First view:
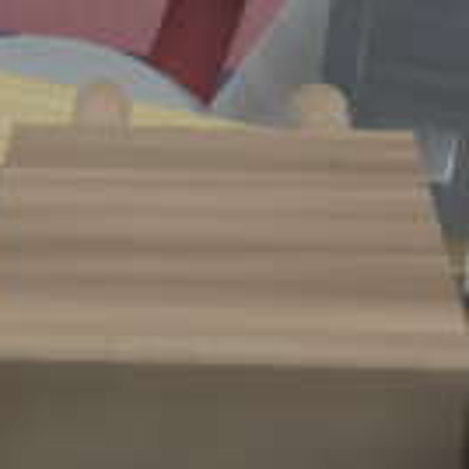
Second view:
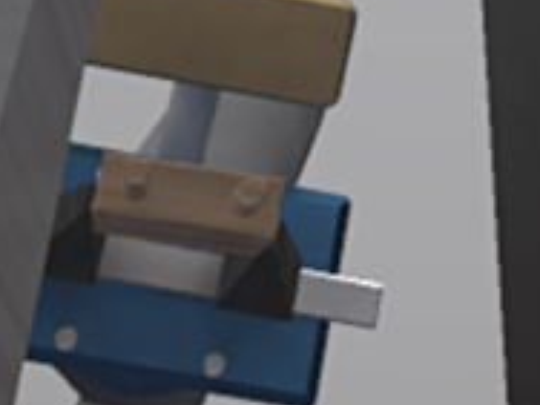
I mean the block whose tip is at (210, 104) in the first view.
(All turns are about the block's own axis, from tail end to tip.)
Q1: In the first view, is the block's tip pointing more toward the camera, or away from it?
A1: Away
